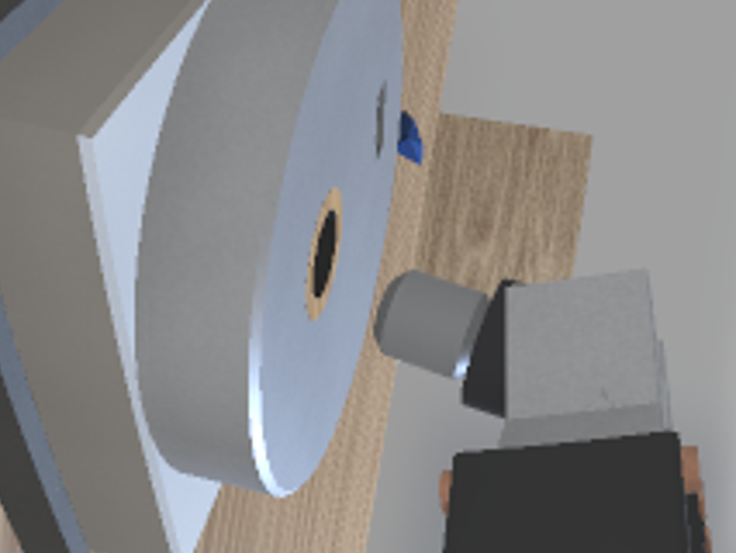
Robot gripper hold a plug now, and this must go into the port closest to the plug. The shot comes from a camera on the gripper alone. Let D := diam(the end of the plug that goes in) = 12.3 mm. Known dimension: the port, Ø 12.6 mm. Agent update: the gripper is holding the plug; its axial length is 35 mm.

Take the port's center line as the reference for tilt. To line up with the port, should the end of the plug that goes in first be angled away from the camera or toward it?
toward
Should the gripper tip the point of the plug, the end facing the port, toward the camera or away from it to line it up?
Toward the camera
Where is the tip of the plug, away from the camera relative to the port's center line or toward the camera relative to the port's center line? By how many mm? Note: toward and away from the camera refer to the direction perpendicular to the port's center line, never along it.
Hard to tell from this view: somewhere between 4.0 mm toward and 6.0 mm away. I'd look again from closer, or from another side.
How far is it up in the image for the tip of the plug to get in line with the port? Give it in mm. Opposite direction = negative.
5.7
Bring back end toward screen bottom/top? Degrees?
Toward screen top, 9°
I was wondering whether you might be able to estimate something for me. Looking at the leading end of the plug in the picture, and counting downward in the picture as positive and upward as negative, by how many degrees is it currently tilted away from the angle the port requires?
-9°
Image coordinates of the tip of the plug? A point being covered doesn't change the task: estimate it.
(386, 307)
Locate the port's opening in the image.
(325, 254)
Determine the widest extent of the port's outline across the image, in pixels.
91
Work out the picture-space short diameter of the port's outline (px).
19
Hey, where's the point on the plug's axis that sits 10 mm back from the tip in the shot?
(456, 331)
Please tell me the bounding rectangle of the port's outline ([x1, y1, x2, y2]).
[312, 208, 336, 298]
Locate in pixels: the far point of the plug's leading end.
(393, 308)
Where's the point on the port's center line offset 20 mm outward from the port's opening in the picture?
(470, 279)
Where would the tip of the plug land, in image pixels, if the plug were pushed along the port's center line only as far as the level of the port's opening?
(317, 294)
